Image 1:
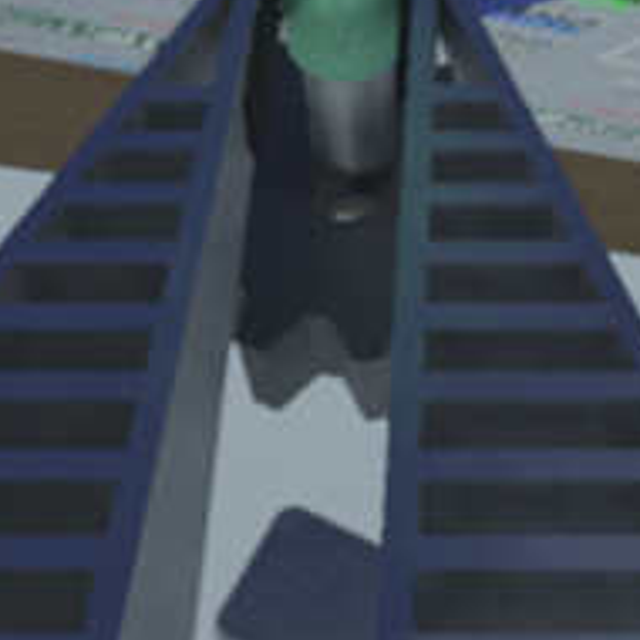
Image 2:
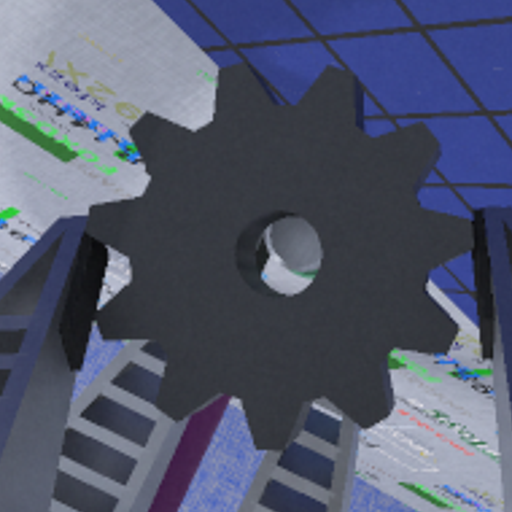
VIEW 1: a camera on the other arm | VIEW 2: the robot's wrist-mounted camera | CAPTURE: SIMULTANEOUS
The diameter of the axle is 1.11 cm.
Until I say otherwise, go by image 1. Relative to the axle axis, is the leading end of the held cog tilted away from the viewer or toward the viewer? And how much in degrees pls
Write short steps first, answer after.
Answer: Leading end at [348, 180]
10 mm back along its center line: [354, 221]
If it were straight, that would be at [351, 221]
The difference has a component of 0.1 px away from the viewer
At about 6.12 px/mm, that's 0.1 / 6.12 = 0.0 mm
Its back end leans asin(0.0 / 10) = 0° that way
Answer: 0°
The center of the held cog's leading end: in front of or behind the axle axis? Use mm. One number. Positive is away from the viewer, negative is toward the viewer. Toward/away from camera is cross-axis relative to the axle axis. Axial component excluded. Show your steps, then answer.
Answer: Leading end at [348, 180], axle at [354, 146]
Gap along the axis ≈ 3.6 mm
Pushed straight on, it lands at [346, 164]
Its miss has a component of 17.8 px toward the viewer
Scale that way ≈ 6.18 px/mm
Offset = 17.8 / 6.18 = 2.9 mm
Answer: -2.9
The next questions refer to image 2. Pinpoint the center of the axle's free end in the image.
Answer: [300, 235]
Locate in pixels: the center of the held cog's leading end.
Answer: [294, 255]
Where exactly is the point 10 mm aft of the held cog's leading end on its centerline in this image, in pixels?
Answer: [284, 254]
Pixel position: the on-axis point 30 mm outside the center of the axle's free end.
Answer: [275, 232]
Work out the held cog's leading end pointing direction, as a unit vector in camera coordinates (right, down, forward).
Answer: [0.02, 0.03, 1.00]
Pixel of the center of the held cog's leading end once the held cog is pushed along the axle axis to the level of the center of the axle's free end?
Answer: [297, 255]
